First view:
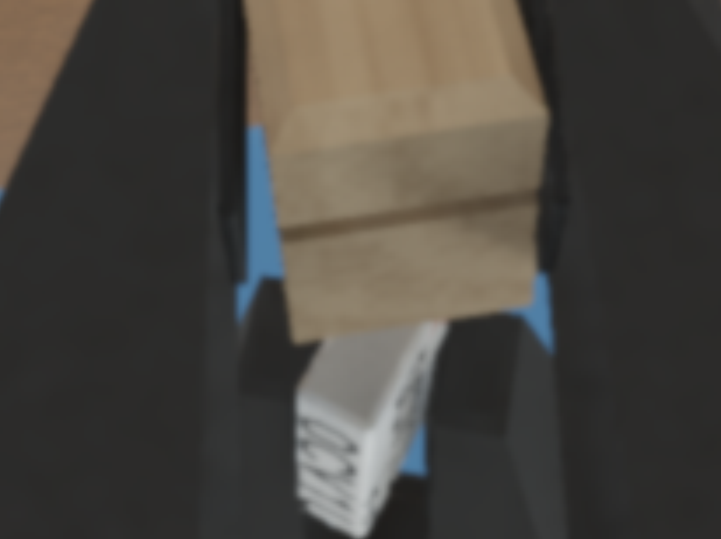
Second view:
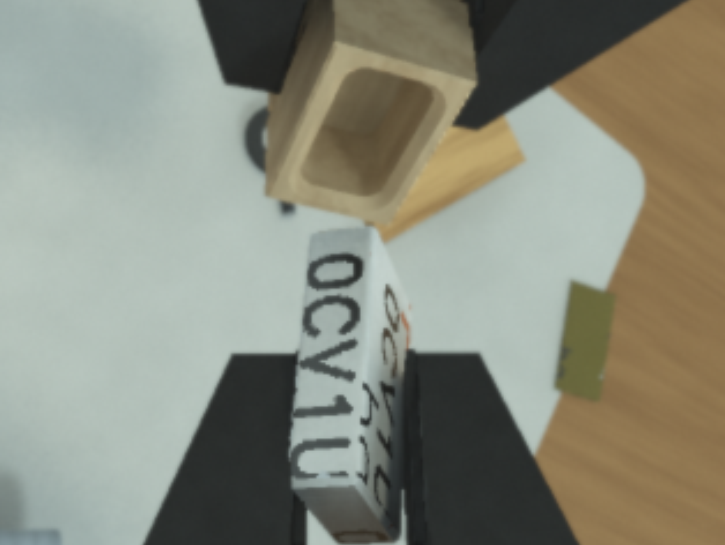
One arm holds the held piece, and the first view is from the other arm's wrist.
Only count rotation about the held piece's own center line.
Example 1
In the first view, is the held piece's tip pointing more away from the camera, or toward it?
Toward
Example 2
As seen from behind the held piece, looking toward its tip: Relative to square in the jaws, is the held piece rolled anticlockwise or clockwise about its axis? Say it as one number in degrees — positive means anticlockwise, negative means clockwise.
17
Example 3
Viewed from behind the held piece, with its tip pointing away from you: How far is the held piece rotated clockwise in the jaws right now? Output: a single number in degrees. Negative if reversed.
-17
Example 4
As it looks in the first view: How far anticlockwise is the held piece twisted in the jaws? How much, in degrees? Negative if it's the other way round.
-17
